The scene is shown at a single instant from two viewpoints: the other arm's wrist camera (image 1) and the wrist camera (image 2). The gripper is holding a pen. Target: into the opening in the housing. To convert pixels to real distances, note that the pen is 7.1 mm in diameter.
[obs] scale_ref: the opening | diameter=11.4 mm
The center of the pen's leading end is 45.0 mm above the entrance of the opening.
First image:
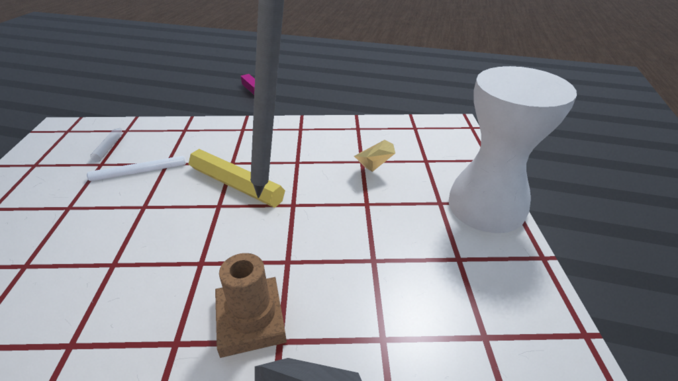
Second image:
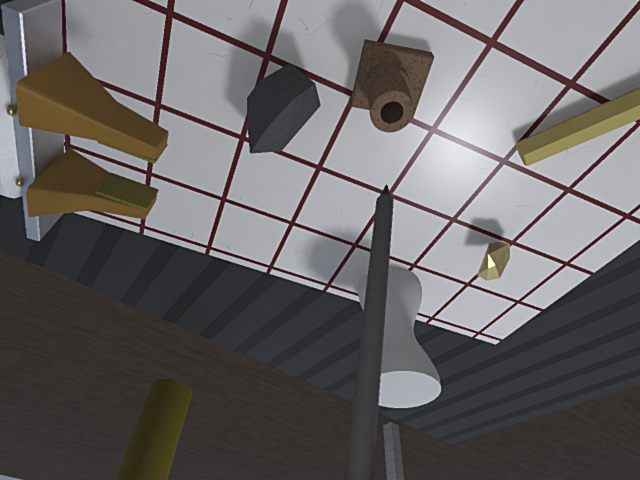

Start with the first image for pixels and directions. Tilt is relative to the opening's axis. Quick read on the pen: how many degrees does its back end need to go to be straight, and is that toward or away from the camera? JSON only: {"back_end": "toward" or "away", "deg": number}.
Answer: {"back_end": "away", "deg": 6}
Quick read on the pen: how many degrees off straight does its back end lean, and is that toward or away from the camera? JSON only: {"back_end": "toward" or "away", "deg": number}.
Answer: {"back_end": "toward", "deg": 6}
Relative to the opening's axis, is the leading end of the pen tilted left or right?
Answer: left
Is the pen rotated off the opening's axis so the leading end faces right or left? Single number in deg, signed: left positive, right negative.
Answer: 9
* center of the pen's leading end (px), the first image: (258, 197)
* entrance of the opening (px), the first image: (241, 269)
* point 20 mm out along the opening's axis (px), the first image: (234, 240)
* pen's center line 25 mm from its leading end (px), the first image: (261, 150)
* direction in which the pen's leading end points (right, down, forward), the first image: [-0.18, 0.72, 0.67]
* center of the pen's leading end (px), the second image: (386, 185)
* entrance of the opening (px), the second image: (391, 112)
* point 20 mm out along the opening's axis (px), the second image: (395, 131)
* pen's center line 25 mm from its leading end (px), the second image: (382, 227)
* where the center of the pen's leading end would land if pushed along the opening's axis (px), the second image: (379, 136)
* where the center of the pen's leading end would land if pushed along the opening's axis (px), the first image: (269, 267)
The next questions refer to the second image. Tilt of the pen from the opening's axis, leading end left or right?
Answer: right
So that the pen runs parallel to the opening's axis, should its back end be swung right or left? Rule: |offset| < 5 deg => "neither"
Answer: right
